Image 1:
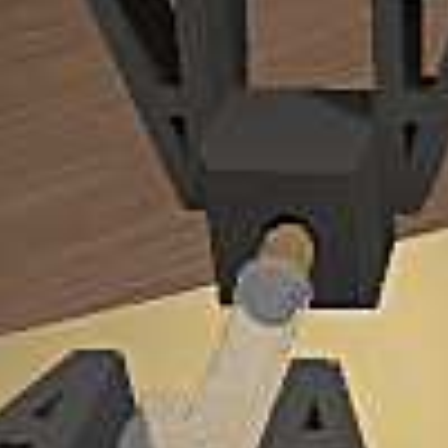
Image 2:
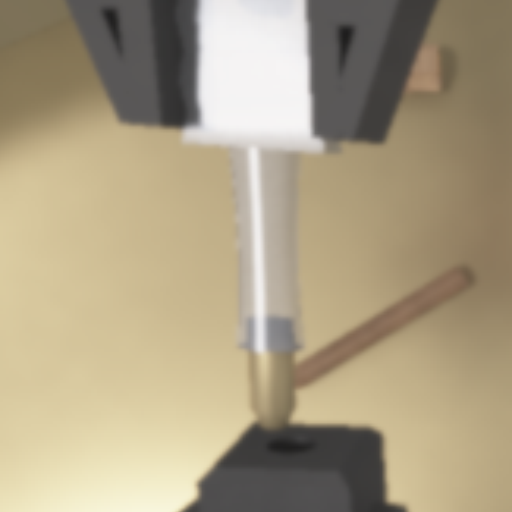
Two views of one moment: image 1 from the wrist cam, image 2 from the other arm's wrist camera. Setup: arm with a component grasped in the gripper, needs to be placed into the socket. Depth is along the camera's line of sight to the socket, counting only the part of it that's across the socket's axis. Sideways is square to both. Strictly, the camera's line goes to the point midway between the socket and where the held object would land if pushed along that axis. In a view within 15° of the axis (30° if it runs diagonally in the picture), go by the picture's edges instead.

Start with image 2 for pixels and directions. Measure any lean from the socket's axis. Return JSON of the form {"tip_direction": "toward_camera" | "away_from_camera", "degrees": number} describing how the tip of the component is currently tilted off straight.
{"tip_direction": "toward_camera", "degrees": 7}

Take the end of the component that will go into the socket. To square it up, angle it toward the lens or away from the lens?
Away from the lens

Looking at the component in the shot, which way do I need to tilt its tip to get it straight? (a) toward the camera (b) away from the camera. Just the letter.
b

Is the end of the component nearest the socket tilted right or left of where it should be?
left

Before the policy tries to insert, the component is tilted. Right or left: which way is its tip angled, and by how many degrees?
Left, 5 degrees

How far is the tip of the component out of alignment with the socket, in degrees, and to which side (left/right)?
5 degrees, left

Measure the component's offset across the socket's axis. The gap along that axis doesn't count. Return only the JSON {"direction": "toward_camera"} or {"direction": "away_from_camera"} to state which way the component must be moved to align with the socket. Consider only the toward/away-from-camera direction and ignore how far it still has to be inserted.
{"direction": "away_from_camera"}

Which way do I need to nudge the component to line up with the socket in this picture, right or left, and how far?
Right, 1.7 mm
